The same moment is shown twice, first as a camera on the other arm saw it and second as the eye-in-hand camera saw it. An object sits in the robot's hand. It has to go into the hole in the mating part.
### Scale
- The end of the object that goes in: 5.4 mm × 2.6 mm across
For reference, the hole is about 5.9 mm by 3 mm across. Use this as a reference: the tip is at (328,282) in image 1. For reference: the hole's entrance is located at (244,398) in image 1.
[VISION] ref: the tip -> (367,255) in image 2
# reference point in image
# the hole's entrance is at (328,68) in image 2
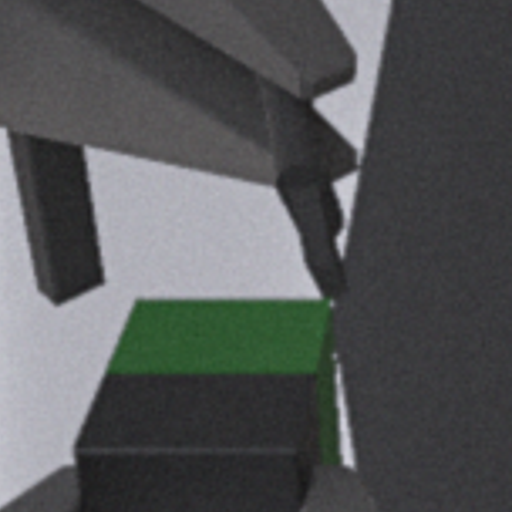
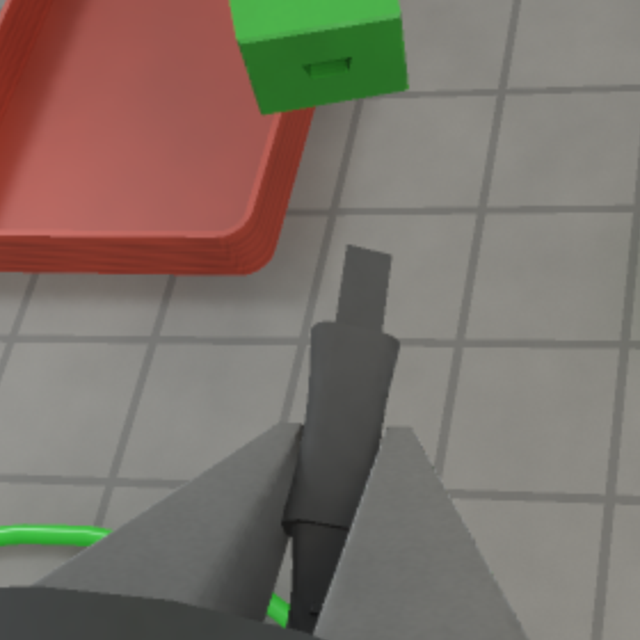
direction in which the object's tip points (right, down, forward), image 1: [0.22, 0.74, -0.64]
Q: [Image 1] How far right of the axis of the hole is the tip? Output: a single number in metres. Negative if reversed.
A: 0.0045
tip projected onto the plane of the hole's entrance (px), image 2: (333,90)
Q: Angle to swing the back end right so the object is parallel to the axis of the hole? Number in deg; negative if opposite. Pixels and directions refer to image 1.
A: 17
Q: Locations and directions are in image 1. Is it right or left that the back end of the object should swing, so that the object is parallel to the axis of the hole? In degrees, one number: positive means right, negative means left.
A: 17
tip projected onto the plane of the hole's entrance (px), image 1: (302,398)
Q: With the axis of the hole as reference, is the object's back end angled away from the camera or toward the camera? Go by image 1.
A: toward
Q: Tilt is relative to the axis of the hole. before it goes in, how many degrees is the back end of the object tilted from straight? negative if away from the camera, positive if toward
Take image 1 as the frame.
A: +11°
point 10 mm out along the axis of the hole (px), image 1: (260,342)
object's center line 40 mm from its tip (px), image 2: (323,572)
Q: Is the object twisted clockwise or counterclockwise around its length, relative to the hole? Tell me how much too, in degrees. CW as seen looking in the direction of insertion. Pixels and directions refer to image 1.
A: clockwise, 18°
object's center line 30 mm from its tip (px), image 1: (286,94)
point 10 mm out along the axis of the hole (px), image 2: (343,143)
